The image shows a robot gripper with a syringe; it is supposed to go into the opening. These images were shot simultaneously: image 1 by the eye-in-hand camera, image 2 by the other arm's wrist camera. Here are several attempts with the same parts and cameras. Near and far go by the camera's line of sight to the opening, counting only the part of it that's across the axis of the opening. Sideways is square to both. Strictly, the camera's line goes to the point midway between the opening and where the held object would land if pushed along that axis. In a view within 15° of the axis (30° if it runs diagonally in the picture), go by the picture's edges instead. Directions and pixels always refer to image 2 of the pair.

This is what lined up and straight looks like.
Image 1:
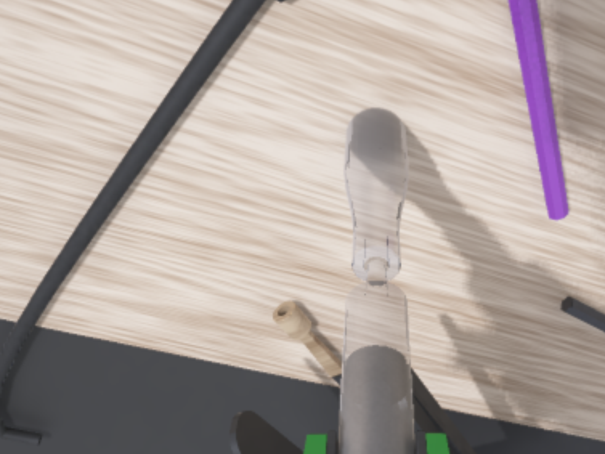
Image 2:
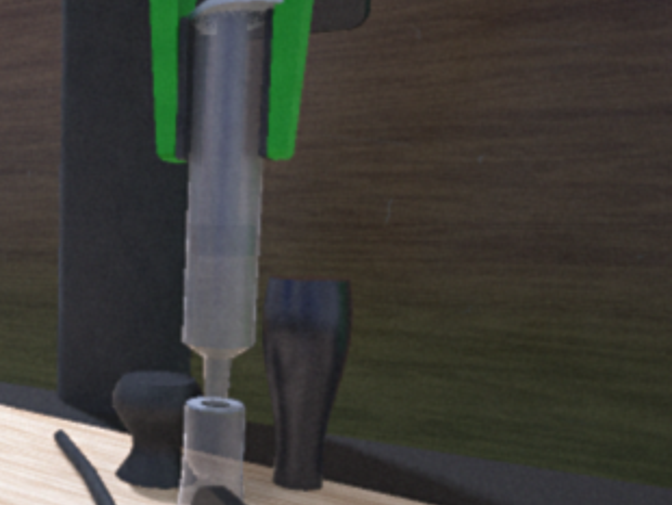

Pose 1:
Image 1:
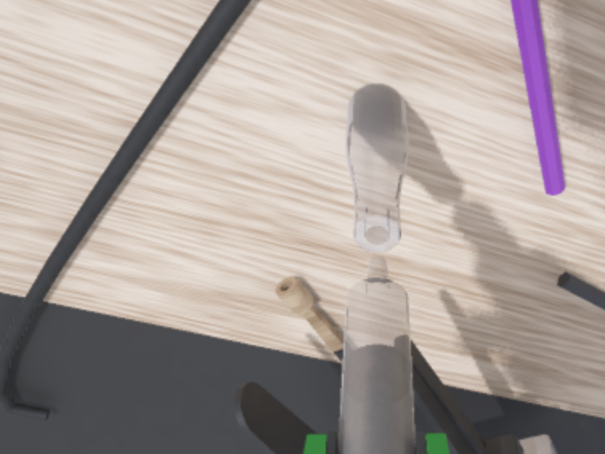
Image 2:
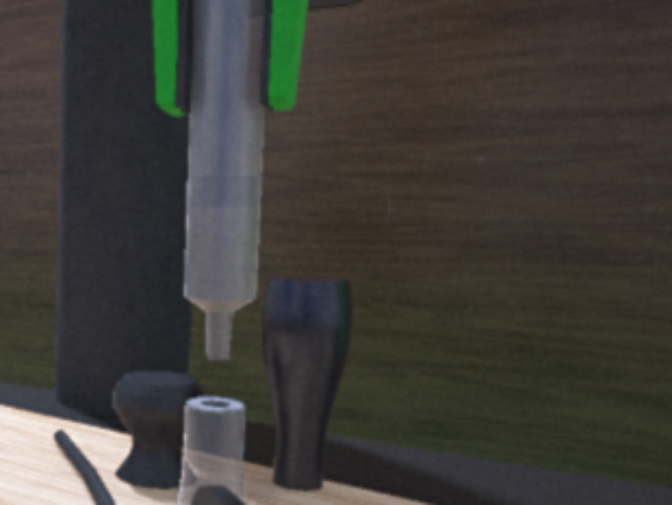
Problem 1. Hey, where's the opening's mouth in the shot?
[215, 403]

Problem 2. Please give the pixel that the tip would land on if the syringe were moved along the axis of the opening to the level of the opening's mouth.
[215, 404]

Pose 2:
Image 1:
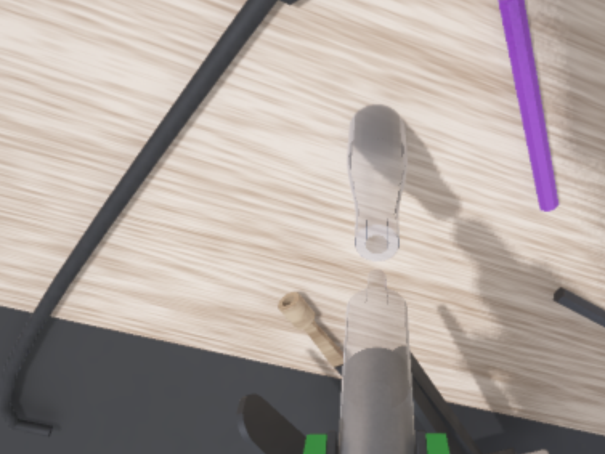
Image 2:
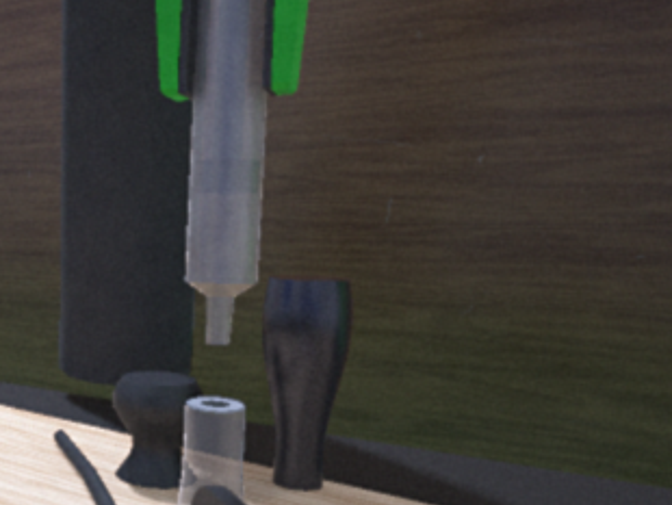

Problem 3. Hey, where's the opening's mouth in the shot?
[215, 403]

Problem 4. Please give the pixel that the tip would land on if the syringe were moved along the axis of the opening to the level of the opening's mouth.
[215, 403]

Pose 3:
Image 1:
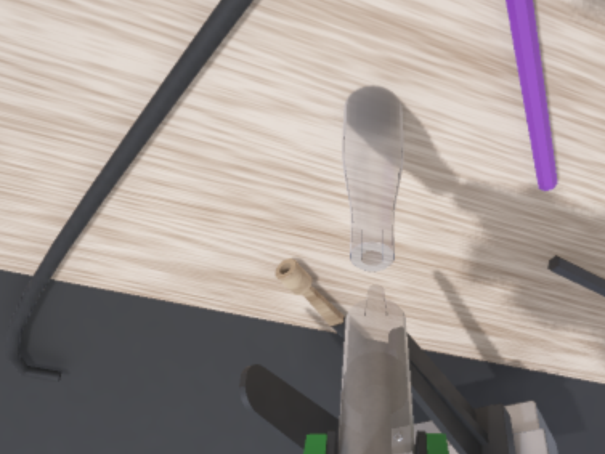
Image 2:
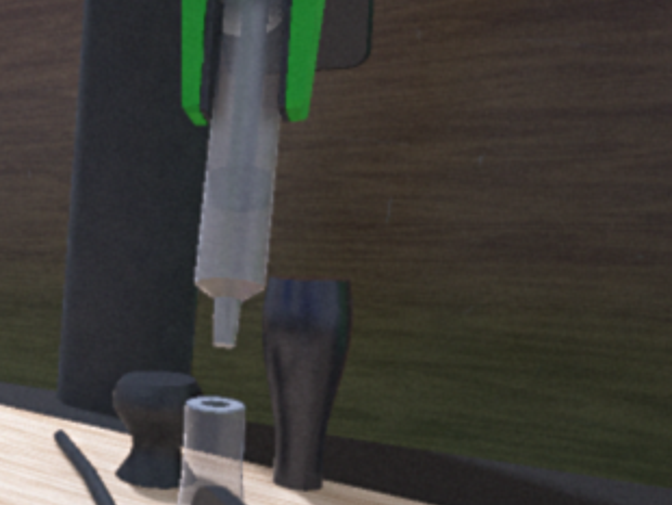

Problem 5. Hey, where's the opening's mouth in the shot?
[215, 403]

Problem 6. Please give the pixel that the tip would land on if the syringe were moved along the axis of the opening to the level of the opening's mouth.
[221, 402]

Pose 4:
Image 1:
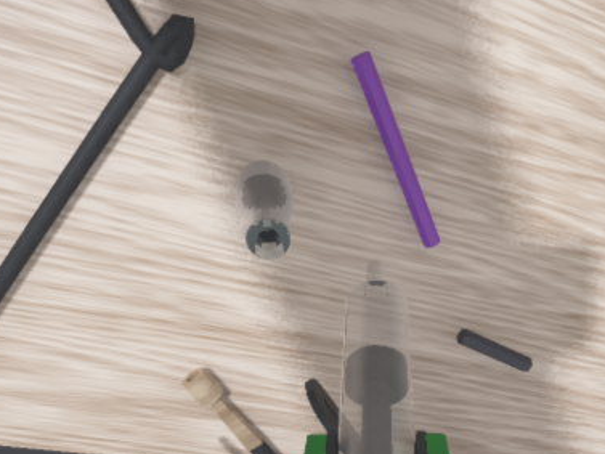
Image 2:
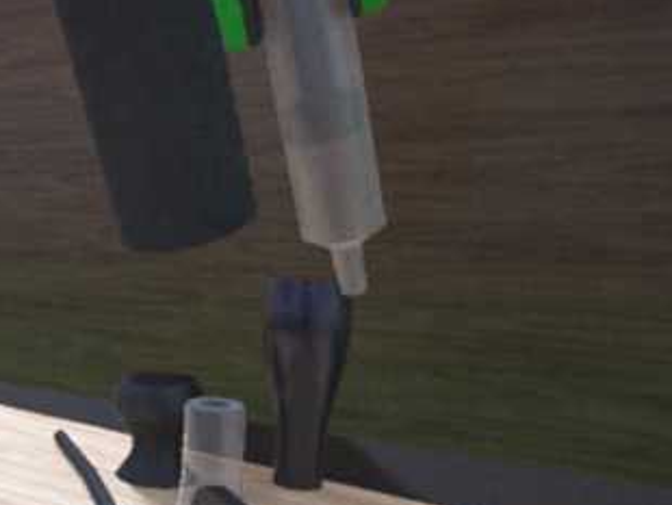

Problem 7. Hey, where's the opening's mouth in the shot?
[215, 403]

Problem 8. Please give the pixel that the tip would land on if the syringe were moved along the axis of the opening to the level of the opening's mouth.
[345, 418]

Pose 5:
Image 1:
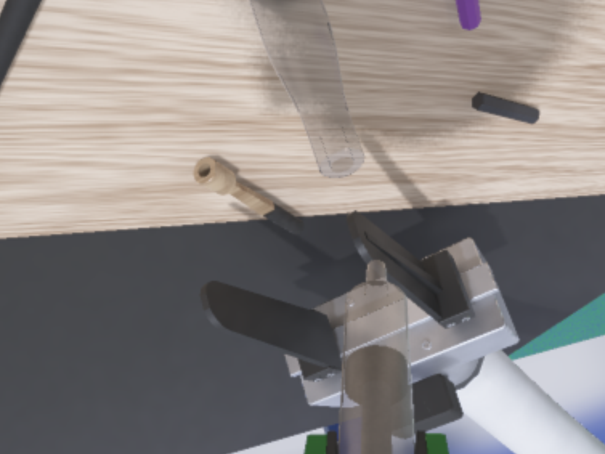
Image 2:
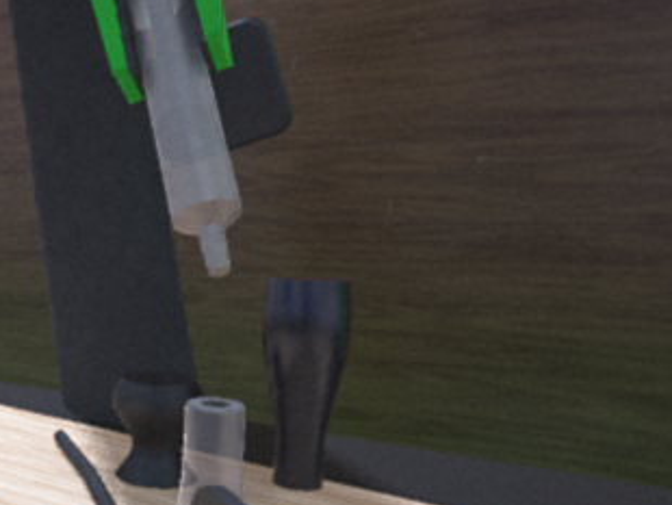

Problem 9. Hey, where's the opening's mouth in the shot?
[215, 403]

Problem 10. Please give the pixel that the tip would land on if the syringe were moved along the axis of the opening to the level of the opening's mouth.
[213, 406]
